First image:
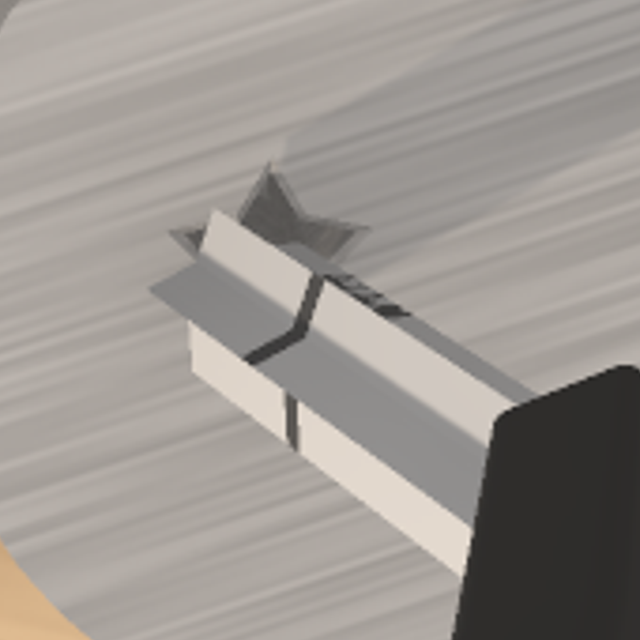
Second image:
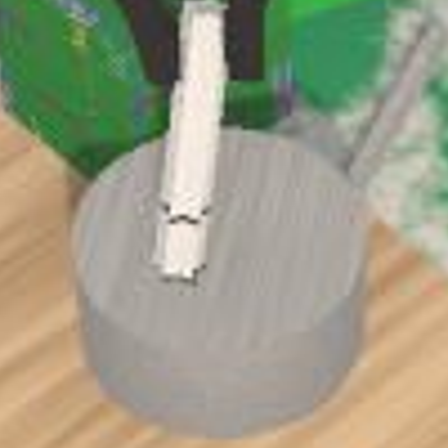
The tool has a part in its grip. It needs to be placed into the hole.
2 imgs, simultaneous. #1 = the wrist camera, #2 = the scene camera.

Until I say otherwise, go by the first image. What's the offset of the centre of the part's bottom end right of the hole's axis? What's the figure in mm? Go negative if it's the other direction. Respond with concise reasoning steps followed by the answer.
Tip at [228, 291], hole at [271, 261]
Gap along the axis ≈ 4.0 mm
Pushed straight in, it lands at [222, 273]
Its miss has a component of 50.0 px left
Scale that way ≈ 13.41 px/mm
Offset = 50.0 / 13.41 = 3.7 mm
So: -3.7
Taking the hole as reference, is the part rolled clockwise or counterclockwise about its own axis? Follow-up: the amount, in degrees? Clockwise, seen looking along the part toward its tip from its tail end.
10° counterclockwise
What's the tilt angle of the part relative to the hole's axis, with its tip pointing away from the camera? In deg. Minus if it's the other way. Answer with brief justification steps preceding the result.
Tip at [228, 291]
30 mm back along its center line: [417, 423]
If it were straight, that would be at [281, 442]
The difference has a component of 36.8 px away from the camera
At about 14.11 px/mm, that's 36.8 / 14.11 = 2.6 mm
Its tail end leans asin(2.6 / 30) = 5° that way, so its tip points towards the camera
So: -5
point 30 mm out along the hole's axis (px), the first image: [329, 406]
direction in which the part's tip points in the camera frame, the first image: [-0.53, -0.37, 0.76]
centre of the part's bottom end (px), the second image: [178, 266]
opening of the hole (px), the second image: [182, 266]
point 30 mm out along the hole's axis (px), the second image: [178, 189]
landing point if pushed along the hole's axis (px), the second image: [178, 276]
